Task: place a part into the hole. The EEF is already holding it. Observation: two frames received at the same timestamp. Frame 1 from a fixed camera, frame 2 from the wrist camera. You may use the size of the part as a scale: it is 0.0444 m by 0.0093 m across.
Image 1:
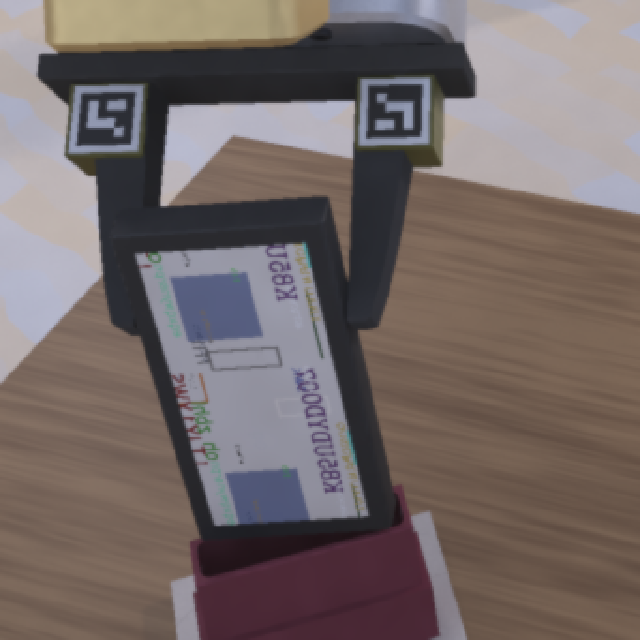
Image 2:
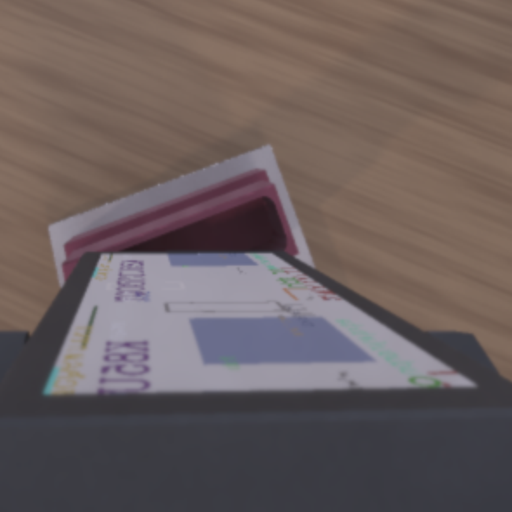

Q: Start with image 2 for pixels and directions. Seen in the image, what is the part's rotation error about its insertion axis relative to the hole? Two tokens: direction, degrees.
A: clockwise 18
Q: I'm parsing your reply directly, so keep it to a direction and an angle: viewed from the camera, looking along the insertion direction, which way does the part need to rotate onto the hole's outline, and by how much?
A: counterclockwise 18°
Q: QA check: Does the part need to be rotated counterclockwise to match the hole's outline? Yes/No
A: Yes
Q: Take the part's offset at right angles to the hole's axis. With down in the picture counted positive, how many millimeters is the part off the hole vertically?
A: 3 mm
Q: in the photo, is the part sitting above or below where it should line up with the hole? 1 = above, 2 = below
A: 2
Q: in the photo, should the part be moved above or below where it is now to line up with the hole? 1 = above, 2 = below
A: 1
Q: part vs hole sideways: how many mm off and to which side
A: 1 mm, right
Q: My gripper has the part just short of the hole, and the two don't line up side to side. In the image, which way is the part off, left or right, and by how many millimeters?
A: Right, 1 mm
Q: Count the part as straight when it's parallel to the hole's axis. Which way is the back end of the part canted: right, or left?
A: It's canted right.
